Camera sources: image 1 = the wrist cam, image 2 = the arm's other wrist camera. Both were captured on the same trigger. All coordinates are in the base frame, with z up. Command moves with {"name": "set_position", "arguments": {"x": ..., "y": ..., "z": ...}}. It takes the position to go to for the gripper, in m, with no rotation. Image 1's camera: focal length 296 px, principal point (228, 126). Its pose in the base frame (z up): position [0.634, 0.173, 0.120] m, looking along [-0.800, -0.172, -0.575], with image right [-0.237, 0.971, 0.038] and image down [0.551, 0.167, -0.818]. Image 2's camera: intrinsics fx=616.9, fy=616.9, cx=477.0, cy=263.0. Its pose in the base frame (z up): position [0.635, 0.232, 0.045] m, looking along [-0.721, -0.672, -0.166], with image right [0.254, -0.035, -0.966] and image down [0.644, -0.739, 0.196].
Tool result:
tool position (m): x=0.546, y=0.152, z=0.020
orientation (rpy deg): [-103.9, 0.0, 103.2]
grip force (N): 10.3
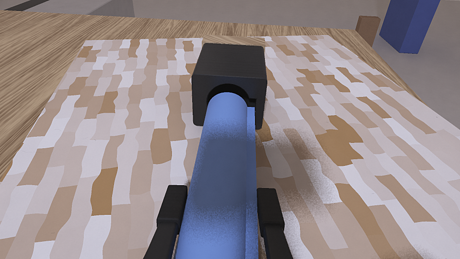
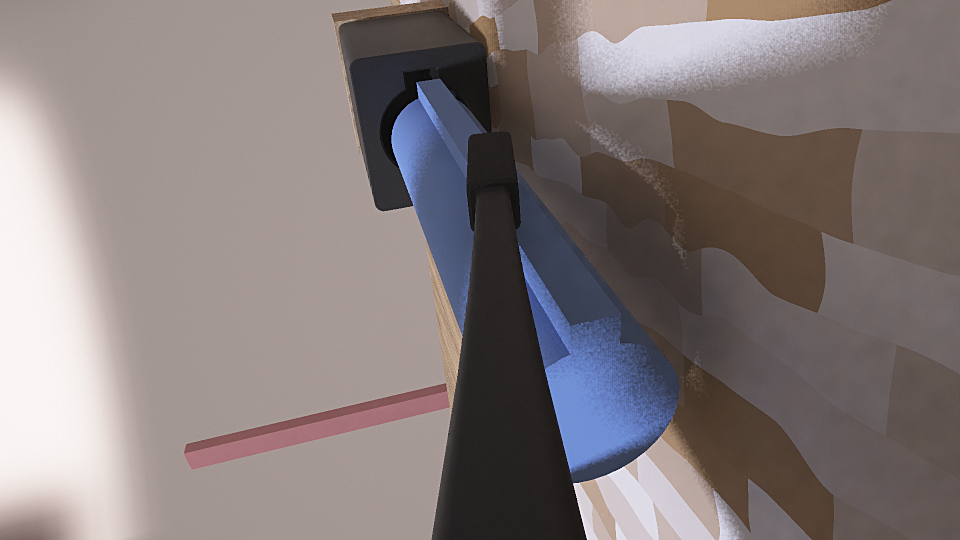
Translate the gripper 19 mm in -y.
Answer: {"name": "set_position", "arguments": {"x": 0.546, "y": 0.133, "z": 0.020}}
